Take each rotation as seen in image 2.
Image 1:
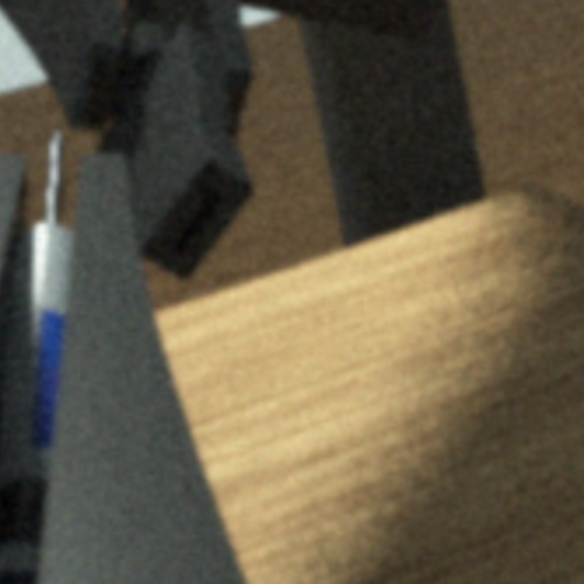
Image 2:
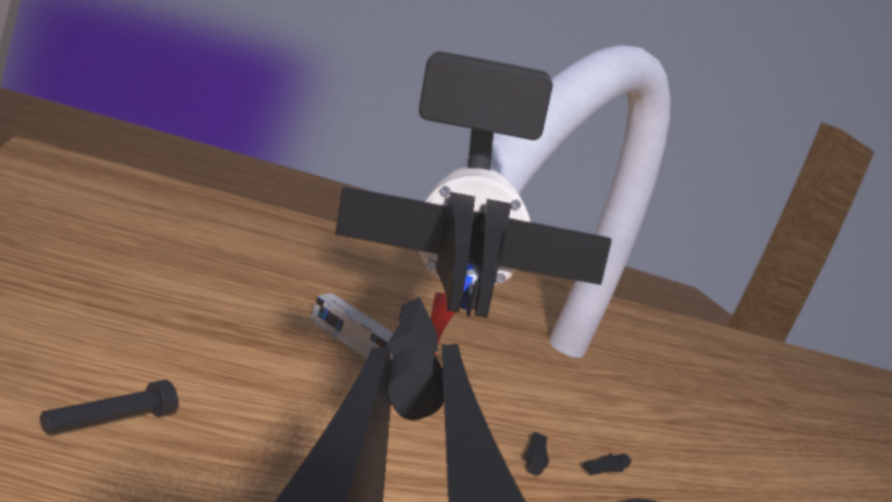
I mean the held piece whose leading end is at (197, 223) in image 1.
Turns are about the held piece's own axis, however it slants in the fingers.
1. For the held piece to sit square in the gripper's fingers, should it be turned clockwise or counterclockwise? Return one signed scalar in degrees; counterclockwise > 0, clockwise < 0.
-21.8
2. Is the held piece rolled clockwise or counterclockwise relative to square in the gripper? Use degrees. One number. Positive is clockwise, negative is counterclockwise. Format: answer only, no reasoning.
-21.8
